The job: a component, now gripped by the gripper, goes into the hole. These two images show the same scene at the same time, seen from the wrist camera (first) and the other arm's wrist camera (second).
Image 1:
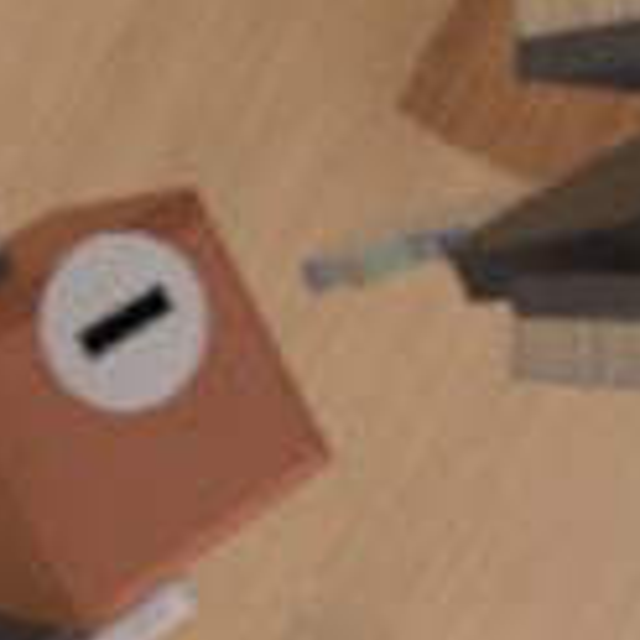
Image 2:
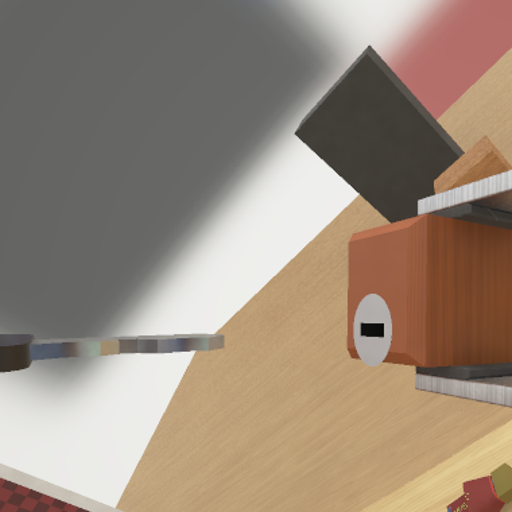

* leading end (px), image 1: [323, 261]
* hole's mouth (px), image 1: [126, 321]
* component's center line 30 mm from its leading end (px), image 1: [610, 203]
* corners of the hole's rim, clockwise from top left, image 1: [73, 333], [161, 280], [176, 309], [89, 363]
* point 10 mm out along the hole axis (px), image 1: [184, 318]
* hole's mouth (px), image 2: [371, 329]
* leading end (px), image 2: [222, 341]
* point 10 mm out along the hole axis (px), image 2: [324, 329]
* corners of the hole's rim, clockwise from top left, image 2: [360, 322], [384, 323], [383, 337], [360, 336]
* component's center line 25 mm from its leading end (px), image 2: [23, 350]
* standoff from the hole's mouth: 26.2 mm
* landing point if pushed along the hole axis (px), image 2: [361, 339]
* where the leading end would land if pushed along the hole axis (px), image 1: [151, 277]

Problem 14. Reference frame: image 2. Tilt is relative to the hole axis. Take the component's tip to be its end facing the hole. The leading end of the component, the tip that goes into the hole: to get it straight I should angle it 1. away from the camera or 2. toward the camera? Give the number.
1

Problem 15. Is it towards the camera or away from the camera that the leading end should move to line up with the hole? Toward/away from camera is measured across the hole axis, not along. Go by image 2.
towards

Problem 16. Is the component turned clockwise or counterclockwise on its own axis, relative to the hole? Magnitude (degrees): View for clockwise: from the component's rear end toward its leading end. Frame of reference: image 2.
clockwise, 3.1 degrees

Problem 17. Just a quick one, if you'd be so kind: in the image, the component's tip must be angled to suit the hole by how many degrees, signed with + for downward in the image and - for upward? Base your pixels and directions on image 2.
+2.3°

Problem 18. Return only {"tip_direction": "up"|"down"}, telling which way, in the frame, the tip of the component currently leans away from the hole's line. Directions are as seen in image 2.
{"tip_direction": "up"}

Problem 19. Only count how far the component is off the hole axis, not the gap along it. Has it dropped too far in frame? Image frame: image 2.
Yes

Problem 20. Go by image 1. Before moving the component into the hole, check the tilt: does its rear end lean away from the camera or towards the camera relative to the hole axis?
away

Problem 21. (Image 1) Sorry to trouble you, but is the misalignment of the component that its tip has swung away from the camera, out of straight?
No
